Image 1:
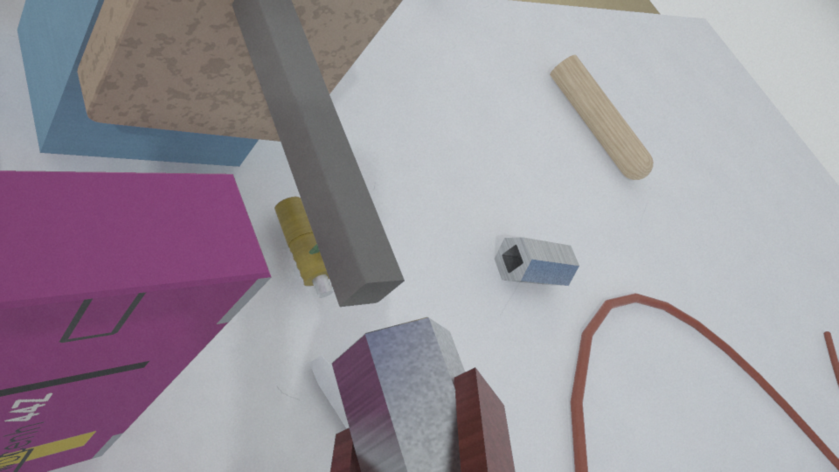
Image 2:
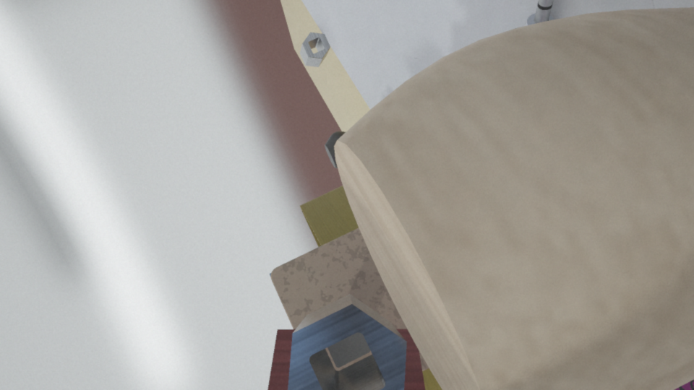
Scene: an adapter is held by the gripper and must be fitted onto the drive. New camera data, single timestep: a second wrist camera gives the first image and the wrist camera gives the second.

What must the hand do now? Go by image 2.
Tilt the adapter's tail end 6° toward the top of the picture, pivoting on its leading end. Then guide it straight on.
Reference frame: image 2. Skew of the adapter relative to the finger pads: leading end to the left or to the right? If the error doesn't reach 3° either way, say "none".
none
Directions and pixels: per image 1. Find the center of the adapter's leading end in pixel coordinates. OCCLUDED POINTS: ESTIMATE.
(391, 345)
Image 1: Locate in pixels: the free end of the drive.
(372, 293)
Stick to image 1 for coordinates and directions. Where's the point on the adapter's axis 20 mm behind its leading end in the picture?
(428, 457)
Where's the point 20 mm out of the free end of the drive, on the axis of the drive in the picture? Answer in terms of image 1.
(411, 397)
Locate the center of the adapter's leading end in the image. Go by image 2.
(346, 342)
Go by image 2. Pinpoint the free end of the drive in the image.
(346, 341)
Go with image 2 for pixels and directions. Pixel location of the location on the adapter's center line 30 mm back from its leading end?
(347, 366)
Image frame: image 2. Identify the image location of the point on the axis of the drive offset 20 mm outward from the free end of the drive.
(346, 344)
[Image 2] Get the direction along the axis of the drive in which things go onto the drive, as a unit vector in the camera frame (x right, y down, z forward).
[0.00, 0.24, 0.97]
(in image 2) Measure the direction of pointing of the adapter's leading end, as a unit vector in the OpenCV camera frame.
[-0.01, 0.13, 0.99]
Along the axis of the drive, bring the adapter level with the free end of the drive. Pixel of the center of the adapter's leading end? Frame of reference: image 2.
(346, 341)
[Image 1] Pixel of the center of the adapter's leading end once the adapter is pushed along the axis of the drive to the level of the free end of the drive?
(372, 293)
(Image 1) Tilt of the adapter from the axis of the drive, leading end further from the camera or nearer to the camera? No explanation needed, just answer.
further
